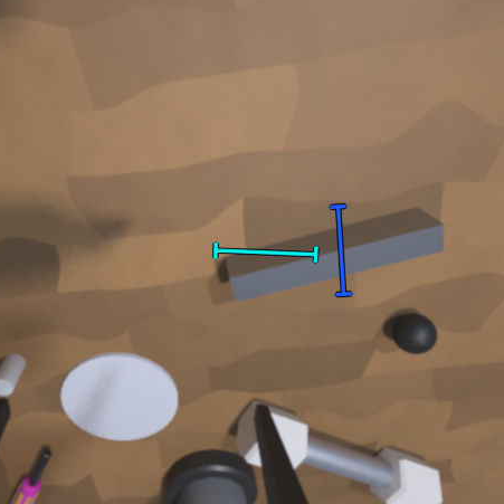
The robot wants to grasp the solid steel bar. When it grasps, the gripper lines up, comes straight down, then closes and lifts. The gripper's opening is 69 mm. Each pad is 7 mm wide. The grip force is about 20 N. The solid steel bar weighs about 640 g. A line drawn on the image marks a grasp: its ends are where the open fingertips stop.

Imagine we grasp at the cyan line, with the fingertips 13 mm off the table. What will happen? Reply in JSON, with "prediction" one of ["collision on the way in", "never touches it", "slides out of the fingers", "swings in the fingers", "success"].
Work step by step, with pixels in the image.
Open fingertips: (215, 250) and (315, 254)
Way in: a finger hits the solid steel bar at (324, 263).
Answer: {"prediction": "collision on the way in"}
